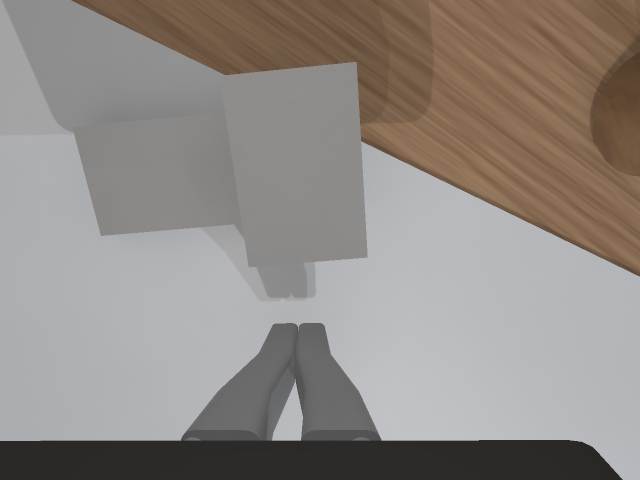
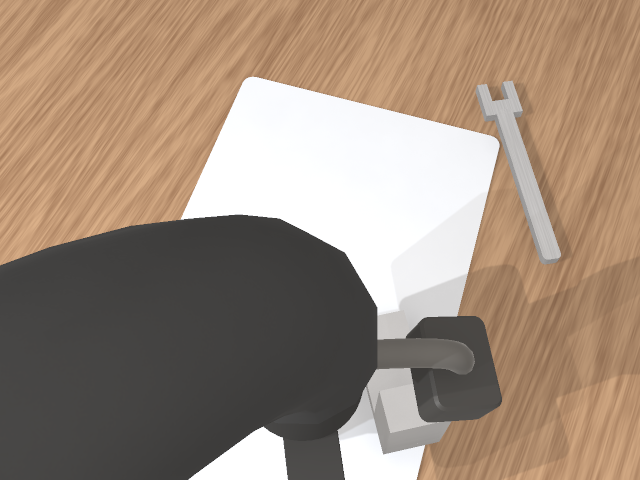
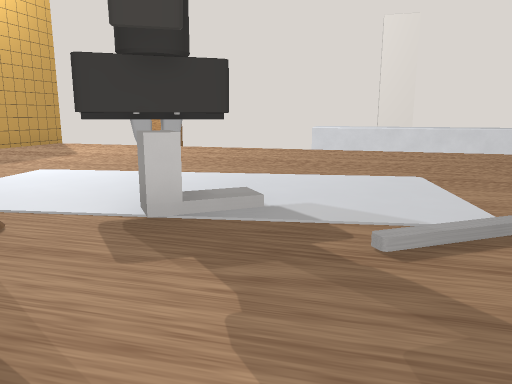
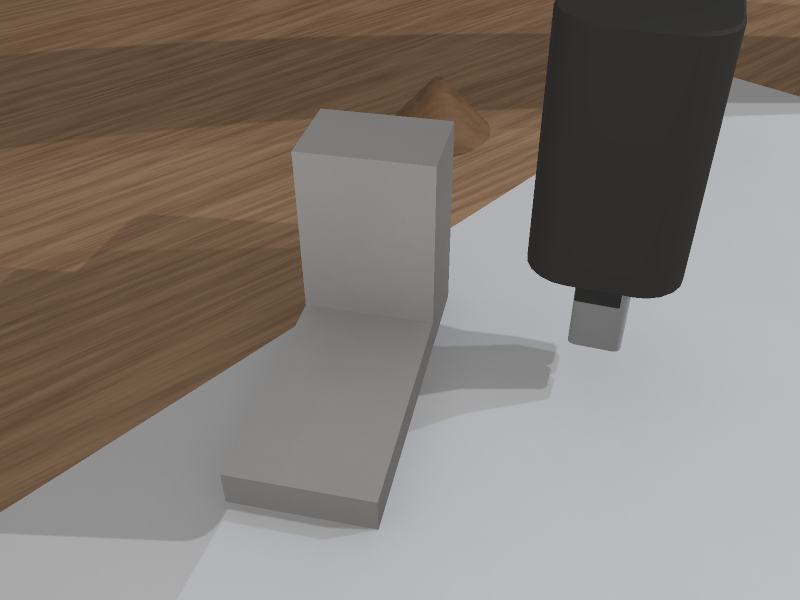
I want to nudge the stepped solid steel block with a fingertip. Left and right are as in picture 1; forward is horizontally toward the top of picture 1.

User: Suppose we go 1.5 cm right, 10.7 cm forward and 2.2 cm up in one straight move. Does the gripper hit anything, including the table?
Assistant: Yes
